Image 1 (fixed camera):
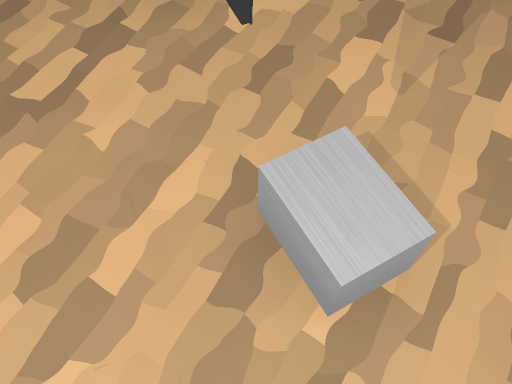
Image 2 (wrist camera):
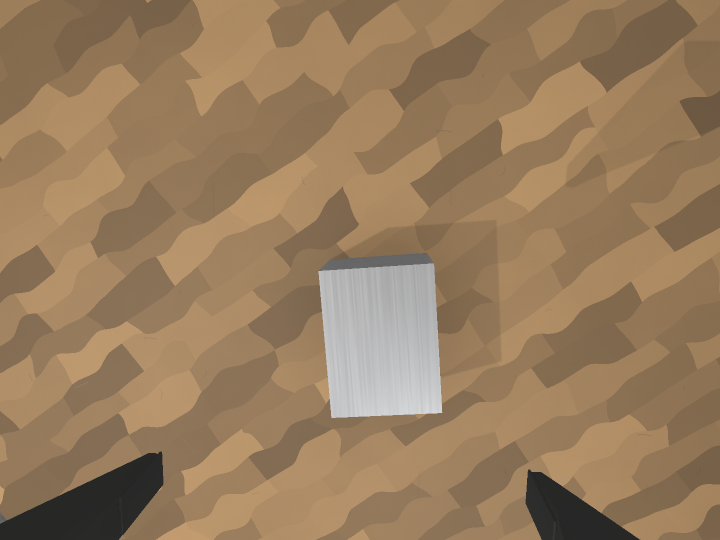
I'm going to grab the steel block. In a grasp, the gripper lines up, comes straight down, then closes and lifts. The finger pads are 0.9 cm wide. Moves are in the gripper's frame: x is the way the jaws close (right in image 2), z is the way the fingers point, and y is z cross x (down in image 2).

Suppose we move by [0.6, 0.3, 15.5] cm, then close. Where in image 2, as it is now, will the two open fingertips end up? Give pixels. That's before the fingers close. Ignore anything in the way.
[300, 321] and [458, 327]

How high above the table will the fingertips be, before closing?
1.4 cm

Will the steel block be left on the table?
No.
